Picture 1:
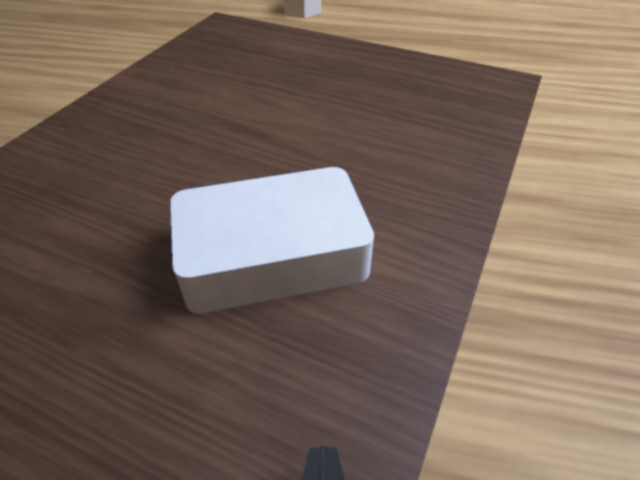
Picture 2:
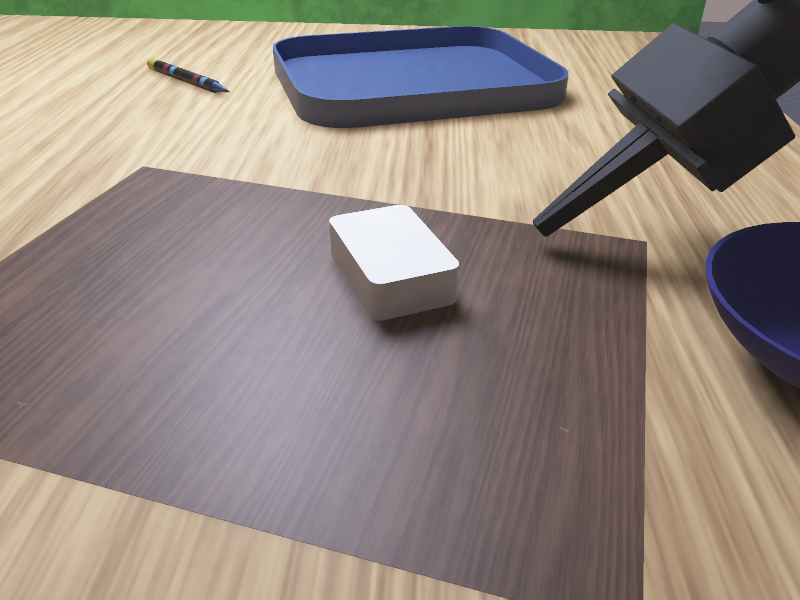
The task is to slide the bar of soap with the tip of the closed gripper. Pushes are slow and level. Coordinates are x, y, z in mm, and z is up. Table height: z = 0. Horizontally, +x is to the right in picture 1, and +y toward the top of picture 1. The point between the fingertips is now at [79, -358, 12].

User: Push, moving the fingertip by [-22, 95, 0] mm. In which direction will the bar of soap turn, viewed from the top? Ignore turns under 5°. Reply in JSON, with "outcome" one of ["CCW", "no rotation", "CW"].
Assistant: {"outcome": "no rotation"}
